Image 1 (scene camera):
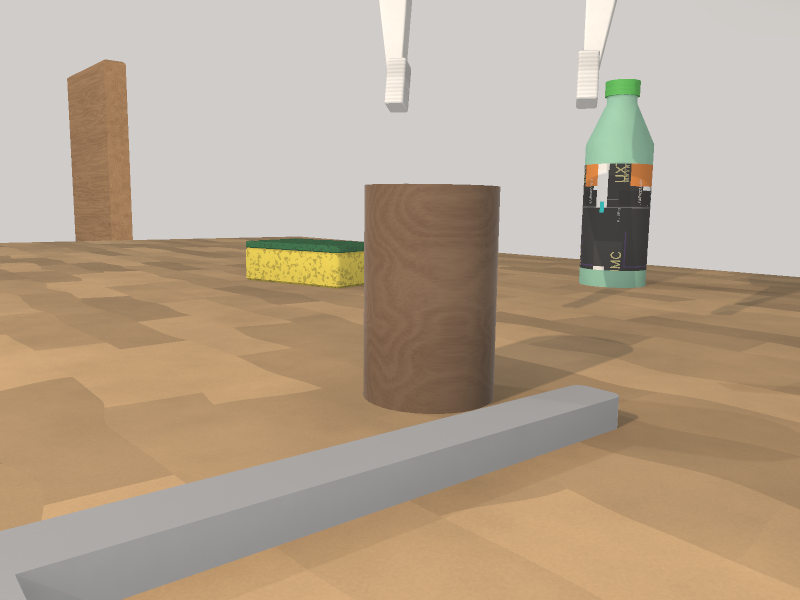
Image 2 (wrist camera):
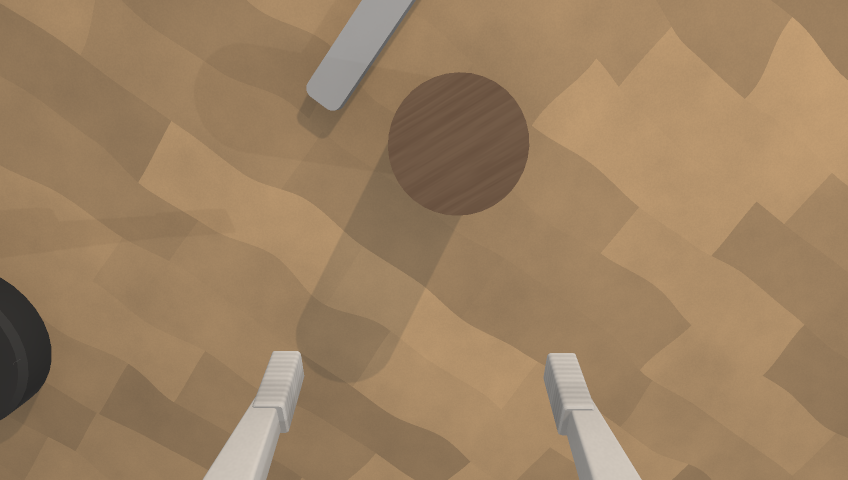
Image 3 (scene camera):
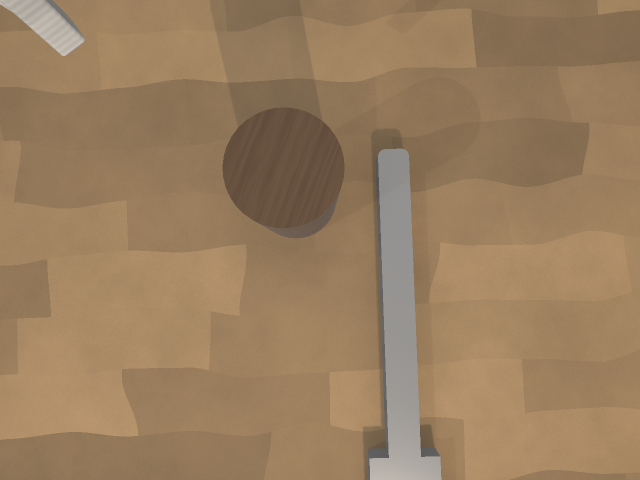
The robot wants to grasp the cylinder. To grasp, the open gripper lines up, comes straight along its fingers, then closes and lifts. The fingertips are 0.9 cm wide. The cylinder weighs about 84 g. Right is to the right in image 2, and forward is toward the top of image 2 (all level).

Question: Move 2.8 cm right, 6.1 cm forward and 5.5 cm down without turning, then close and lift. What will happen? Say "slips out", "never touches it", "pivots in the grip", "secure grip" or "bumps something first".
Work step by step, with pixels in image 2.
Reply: Open fingertips: (401, 146) and (596, 147)
Their height above the table: 5.8 cm
Way in: a finger hits the cylinder at (396, 178).
Answer: bumps something first

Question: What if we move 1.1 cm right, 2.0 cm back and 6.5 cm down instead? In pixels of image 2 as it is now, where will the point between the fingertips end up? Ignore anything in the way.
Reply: (449, 330)

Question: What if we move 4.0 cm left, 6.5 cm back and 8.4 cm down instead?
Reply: (344, 394)

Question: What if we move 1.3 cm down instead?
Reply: (424, 344)

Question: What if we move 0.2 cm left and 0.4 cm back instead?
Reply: (418, 375)
